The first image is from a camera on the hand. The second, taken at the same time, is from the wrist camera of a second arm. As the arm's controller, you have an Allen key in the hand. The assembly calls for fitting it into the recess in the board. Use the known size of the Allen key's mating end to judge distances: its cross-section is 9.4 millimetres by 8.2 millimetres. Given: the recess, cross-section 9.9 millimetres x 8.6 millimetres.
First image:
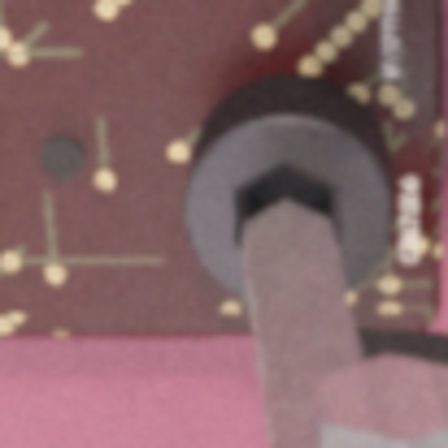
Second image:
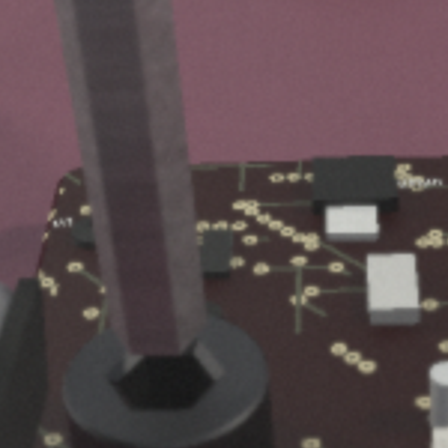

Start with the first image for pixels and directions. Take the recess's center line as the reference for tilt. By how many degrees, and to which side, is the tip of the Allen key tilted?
6° to the left
